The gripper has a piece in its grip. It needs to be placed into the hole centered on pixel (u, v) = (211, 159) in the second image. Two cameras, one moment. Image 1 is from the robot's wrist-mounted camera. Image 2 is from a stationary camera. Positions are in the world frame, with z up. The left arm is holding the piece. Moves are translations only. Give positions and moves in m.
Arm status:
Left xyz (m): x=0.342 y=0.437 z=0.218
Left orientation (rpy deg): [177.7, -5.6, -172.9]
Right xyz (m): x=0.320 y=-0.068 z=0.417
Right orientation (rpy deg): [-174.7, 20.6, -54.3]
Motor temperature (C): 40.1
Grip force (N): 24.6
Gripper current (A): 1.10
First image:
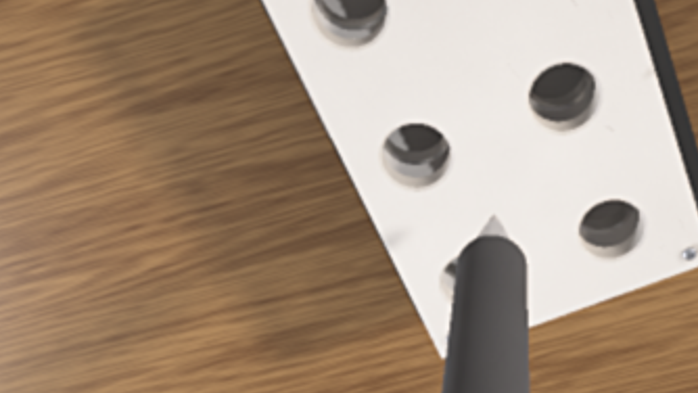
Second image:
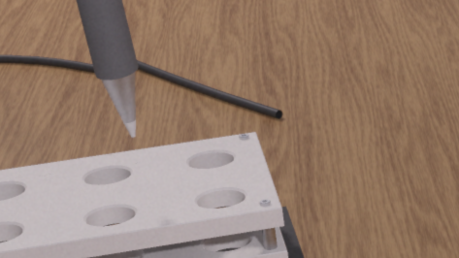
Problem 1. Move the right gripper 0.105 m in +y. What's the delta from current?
x=0.000 y=0.105 z=0.000
